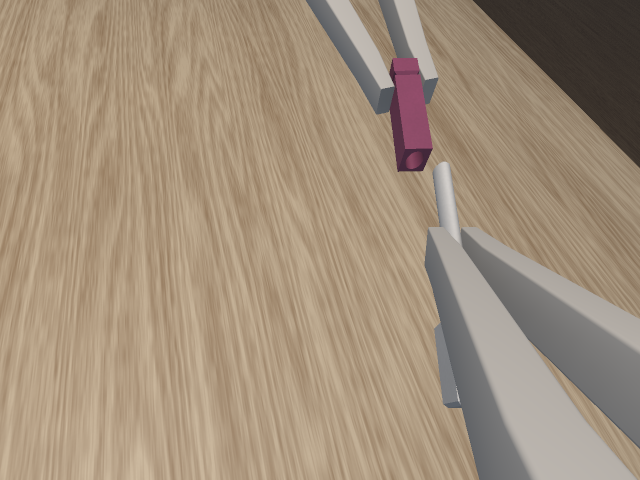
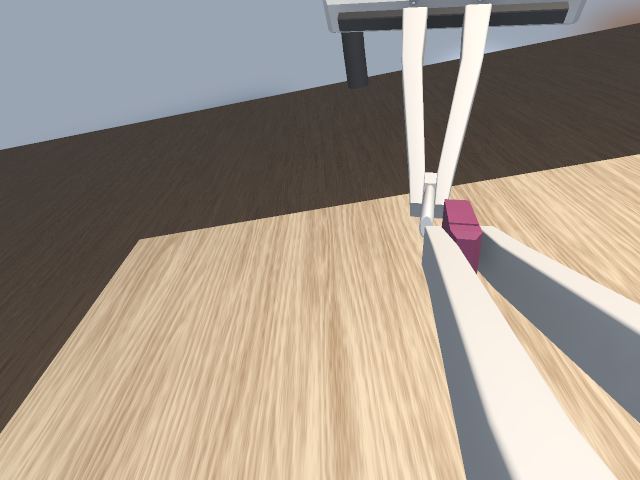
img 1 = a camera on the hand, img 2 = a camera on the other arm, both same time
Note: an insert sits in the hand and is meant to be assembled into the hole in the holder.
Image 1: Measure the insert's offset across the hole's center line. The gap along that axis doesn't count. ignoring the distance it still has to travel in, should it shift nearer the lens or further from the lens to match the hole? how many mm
nearer the lens, 7.6 mm
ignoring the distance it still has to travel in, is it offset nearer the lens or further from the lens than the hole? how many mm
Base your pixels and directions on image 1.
further from the lens, 7.6 mm
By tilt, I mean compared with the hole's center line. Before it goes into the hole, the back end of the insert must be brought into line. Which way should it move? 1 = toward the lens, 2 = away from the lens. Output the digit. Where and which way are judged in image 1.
2
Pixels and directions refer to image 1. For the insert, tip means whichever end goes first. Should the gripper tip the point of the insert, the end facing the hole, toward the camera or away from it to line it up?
Toward the camera
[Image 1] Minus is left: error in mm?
7.8 mm
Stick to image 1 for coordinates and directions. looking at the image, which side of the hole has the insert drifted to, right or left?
right
